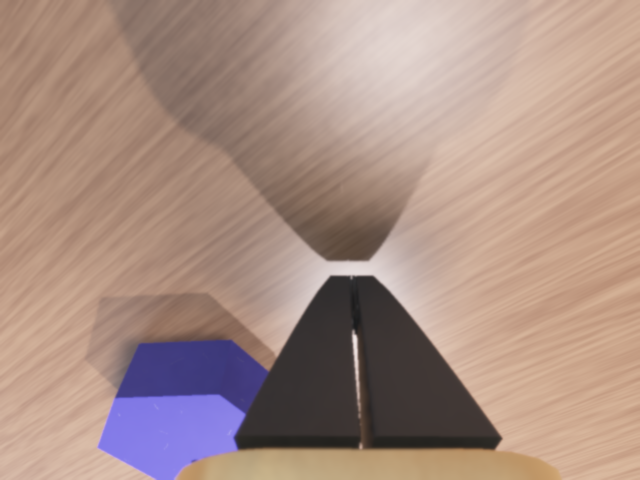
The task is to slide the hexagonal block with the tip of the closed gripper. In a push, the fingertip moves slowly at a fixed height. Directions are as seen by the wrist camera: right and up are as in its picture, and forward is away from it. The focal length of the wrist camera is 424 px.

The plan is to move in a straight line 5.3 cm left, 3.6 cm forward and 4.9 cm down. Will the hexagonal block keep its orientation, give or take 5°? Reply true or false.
true
